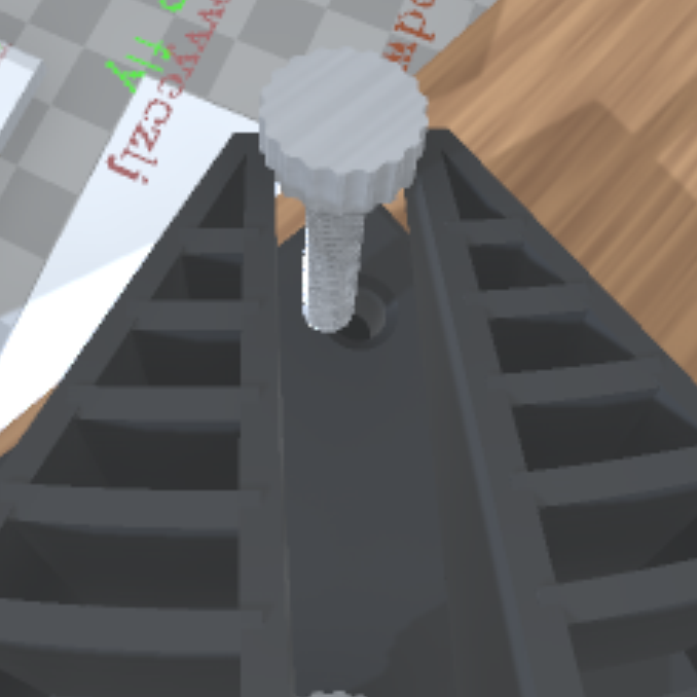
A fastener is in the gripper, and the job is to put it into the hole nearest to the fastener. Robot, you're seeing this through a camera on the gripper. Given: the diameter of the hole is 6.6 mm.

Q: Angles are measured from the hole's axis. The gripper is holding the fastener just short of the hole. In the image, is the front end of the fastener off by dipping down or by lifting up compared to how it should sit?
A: down

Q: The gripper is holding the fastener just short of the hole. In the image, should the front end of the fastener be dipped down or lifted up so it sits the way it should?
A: up

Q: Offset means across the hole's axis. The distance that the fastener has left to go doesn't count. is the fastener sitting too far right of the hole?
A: no
